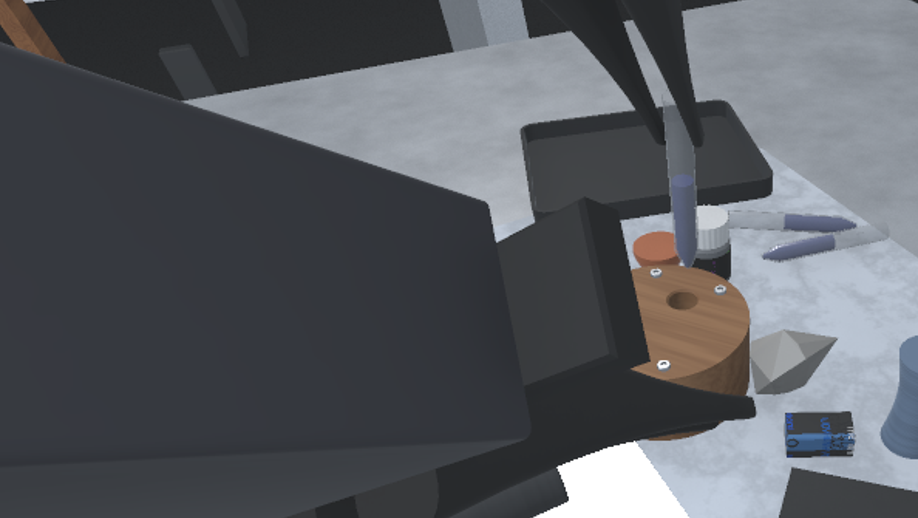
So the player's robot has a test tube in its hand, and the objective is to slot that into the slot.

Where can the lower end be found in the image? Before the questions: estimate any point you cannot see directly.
(688, 267)
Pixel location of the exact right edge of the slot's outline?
(697, 298)
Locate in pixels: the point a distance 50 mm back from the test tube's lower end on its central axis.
(681, 166)
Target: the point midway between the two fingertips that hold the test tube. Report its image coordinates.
(680, 140)
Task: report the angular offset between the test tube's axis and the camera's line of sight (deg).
50 degrees
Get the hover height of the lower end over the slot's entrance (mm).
14.7 mm
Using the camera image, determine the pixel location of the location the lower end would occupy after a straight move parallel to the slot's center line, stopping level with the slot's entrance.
(690, 294)
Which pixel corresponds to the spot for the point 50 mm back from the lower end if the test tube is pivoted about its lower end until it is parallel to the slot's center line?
(680, 160)
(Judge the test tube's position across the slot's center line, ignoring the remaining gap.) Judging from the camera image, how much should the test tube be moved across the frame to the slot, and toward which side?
3.4 mm toward the left
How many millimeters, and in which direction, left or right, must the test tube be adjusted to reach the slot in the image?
3.4 mm, left
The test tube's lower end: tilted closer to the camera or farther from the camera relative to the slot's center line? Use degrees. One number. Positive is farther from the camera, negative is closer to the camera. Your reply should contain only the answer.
5
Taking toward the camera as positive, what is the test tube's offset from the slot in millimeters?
-3.6 mm
